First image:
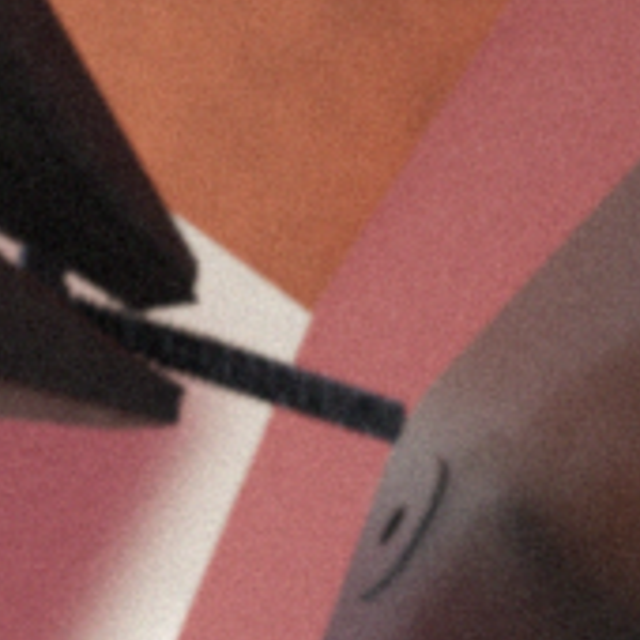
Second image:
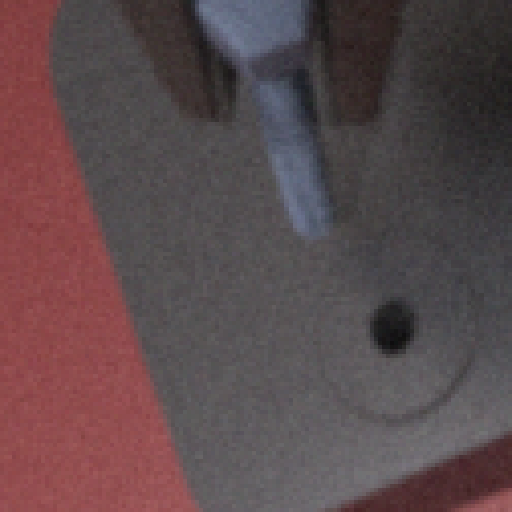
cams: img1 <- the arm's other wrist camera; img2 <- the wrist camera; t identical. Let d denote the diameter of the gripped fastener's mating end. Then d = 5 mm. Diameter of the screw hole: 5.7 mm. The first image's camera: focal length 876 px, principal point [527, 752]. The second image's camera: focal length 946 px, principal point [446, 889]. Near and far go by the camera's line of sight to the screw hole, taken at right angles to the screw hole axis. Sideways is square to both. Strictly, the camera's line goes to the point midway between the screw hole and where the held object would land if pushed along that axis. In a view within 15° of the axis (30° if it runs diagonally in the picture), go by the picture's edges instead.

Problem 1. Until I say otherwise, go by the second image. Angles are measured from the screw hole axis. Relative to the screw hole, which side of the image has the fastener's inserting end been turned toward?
Left

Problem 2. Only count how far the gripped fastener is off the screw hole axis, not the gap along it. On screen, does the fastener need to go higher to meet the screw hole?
No

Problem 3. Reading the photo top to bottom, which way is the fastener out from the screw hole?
Toward the top

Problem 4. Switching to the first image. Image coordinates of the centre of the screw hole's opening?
[392, 525]

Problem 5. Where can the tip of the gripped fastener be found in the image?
[398, 423]

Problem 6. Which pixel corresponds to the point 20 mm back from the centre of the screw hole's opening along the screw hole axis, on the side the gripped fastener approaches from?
[236, 424]

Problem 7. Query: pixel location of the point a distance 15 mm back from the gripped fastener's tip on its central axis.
[257, 377]

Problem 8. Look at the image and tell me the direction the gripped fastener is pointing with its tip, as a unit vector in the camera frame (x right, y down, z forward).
[0.85, 0.11, 0.52]

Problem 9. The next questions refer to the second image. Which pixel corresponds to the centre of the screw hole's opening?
[393, 327]

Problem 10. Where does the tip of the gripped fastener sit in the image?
[313, 213]

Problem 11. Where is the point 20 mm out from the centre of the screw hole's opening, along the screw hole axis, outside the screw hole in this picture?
[320, 258]

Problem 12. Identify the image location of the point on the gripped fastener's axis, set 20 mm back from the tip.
[287, 108]

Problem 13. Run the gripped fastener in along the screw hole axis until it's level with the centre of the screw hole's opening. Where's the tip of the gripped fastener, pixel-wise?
[338, 239]

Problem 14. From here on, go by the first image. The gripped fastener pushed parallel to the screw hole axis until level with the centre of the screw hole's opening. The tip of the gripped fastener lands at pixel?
[448, 459]
